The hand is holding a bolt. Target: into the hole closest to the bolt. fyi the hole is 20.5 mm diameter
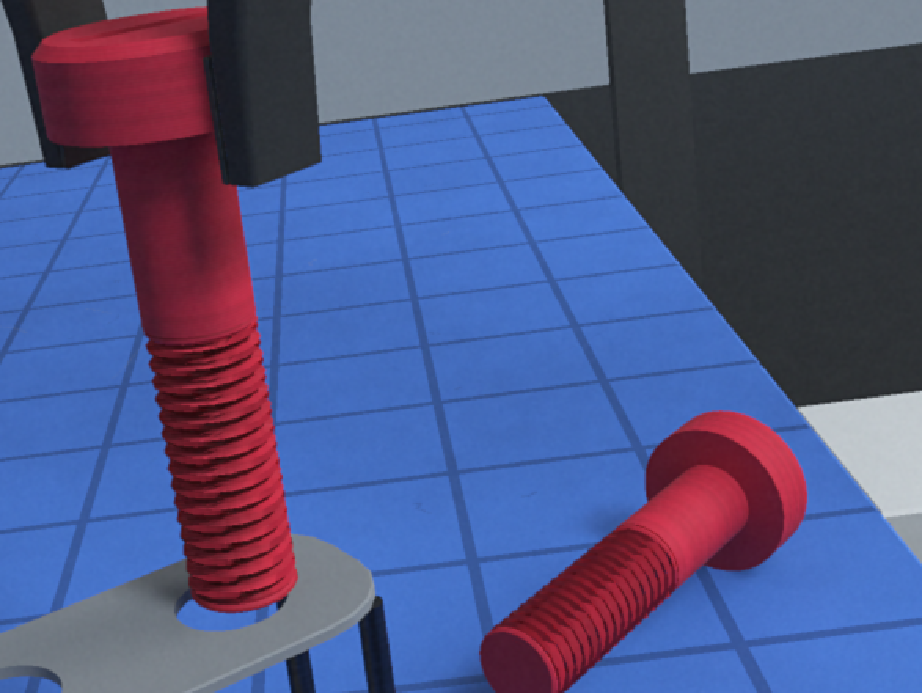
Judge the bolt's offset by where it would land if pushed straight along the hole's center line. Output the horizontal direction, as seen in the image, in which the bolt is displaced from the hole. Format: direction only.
right

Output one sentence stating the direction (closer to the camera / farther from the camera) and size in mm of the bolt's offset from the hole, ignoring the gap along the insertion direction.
The bolt is 2.2 mm farther from the camera.

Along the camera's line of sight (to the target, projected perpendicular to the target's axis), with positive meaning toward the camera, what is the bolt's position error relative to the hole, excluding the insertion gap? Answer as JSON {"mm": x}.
{"mm": -2.2}
